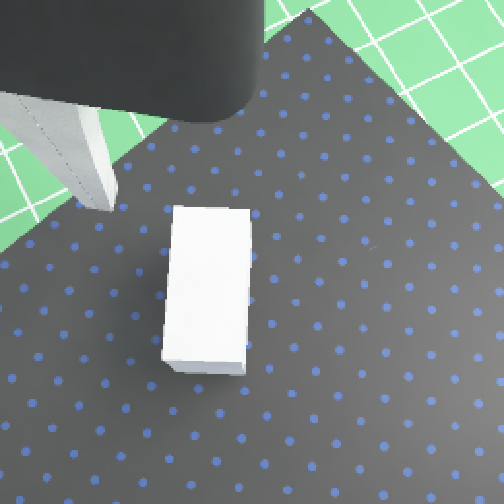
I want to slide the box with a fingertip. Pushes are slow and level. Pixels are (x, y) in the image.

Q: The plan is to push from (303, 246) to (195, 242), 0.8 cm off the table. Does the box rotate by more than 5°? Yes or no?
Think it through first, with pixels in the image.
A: In the image, it goes mostly left.
The center of mass is at (211, 295). Projected to the push's height, it's at (213, 302).
The push's line passes above the center of mass.
Pushing left, above the center of mass, turns it counterclockwise.
Answer: Yes
